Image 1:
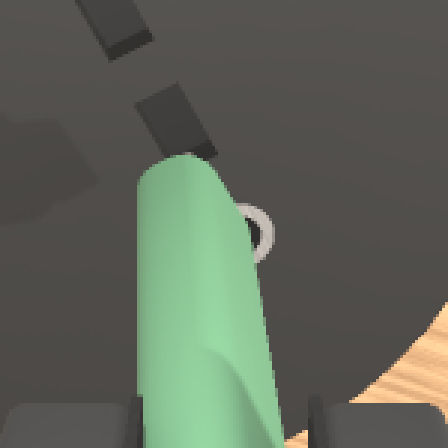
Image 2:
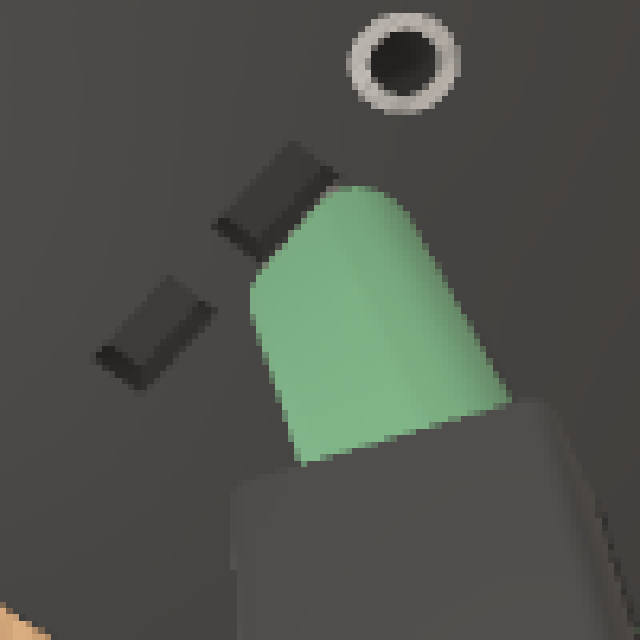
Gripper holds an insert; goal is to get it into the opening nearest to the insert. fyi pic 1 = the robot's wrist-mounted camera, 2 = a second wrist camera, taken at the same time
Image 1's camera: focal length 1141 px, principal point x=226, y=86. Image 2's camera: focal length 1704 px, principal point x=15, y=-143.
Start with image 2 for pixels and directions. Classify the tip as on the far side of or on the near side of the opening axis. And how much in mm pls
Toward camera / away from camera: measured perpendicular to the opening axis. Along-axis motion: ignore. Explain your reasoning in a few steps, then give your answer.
Image 2: tip at x=318, y=238, opening at x=276, y=202
Image 1: tip at x=192, y=190, opening at x=176, y=129
Let g be the gap along the axis, d the offset away from image 2's camera, and s the offset to the right in image 2
s ≈ 3.1 mm
In image 2 it looks 4.2 mm out along the axis: 0.45 g + 0.9 d - 0.02 s = 4.2
In image 1 it looks 8.3 mm out along the axis: 0.43 g - 0.33 d + 0.84 s = 8.3
Solving: g = 12.2 mm, d = -1.4 mm
=> Near side, 1.4 mm
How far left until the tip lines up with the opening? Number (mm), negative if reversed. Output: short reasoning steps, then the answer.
Tip at x=318, y=238, opening at x=276, y=202
Gap along the axis ≈ 12.2 mm
Pushed straight in, it lands at x=302, y=183
Its miss has a component of 30.0 px right
Scale that way ≈ 9.69 px/mm
Offset = 30.0 / 9.69 = 3.1 mm
=> 3.1
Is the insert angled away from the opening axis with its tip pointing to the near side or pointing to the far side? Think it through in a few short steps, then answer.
Tip at x=318, y=238
30 mm back along its center line: x=398, y=423
If it were straight, that would be at x=368, y=413
The difference has a component of 17.3 px to the far side
At about 11.14 px/mm, that's 17.3 / 11.14 = 1.6 mm
Its back end leans asin(1.6 / 30) = 3° that way, so its tip points to the near side
=> Near side
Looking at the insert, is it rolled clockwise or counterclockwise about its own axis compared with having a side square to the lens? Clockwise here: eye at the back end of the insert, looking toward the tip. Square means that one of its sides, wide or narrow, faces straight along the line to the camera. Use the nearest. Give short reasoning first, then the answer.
Across its tip, its midline runs from x=283, y=279 to x=352, y=197
Square to the camera, that would run from x=266, y=259 to x=369, y=217
So it's rolled about 30° counterclockwise
=> Counterclockwise
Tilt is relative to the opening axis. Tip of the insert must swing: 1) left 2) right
2
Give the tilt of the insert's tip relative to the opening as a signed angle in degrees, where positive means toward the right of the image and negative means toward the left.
-4°
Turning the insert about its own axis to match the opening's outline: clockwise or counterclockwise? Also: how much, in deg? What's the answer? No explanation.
Clockwise, 2°
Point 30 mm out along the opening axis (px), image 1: x=201, y=236
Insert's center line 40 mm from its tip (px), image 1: x=210, y=398
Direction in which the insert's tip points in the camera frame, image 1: [-0.07, -0.44, 0.90]
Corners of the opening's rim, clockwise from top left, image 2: x=291, y=138, x=342, y=177, x=261, y=265, x=211, y=227
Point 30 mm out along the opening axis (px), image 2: x=313, y=355
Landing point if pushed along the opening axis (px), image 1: x=182, y=150
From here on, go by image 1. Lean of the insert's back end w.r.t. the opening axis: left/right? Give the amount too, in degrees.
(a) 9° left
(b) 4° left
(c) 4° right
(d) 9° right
b
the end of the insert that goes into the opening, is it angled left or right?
right
